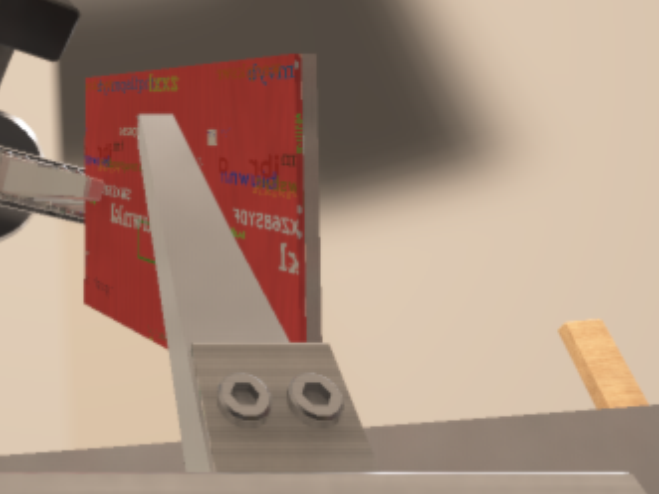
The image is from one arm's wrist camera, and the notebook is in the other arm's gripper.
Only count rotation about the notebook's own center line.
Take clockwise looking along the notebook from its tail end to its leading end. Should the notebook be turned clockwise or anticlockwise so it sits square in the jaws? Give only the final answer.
Anticlockwise
